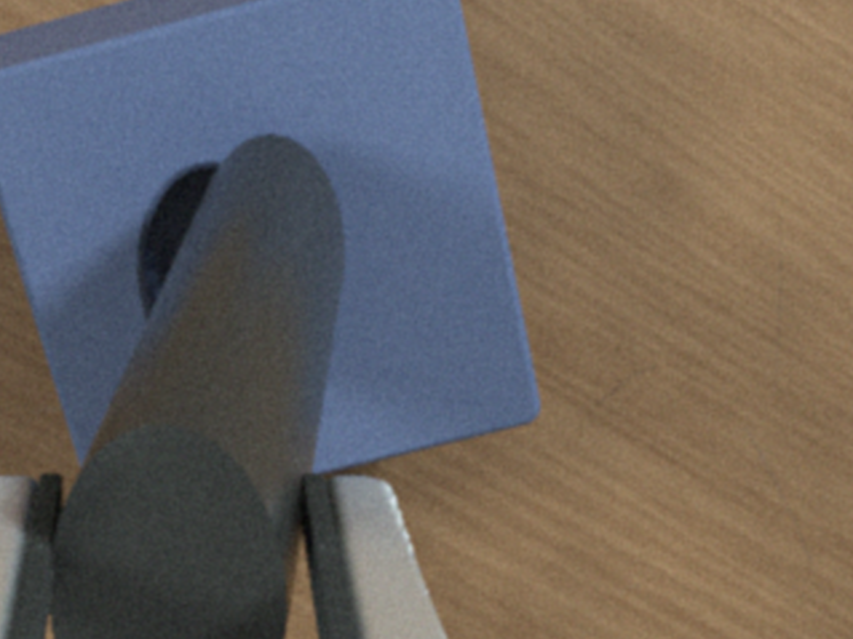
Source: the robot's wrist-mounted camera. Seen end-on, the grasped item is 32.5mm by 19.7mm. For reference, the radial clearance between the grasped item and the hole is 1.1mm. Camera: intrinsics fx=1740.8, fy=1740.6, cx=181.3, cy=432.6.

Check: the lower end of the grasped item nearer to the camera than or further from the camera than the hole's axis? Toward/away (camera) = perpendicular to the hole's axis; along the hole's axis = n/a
nearer
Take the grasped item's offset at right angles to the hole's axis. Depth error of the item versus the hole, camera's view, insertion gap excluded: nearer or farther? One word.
nearer
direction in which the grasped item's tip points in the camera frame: [0.14, -0.40, 0.91]
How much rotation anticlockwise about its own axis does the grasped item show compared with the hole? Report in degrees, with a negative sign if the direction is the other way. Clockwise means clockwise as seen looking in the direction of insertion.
-14.8
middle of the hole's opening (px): (229, 293)
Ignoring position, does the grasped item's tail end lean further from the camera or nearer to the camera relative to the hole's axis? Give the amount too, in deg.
further, 0.2 degrees
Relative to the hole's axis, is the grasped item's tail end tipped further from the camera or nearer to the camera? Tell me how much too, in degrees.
further, 0.2 degrees
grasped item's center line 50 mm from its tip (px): (226, 402)
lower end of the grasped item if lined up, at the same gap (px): (231, 307)
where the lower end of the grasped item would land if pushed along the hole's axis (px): (266, 243)
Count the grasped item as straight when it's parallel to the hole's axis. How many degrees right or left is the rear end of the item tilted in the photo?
8.5° left.
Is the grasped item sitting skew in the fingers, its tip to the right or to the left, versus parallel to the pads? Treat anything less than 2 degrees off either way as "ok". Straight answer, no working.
right
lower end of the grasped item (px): (269, 256)
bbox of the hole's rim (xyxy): [144, 169, 314, 410]
